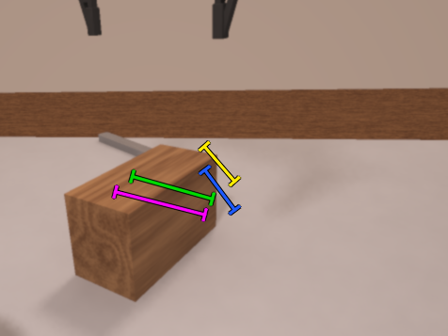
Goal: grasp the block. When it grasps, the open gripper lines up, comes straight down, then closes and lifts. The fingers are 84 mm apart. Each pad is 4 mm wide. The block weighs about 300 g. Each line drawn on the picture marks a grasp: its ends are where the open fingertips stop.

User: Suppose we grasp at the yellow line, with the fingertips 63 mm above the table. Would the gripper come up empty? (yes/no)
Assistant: yes
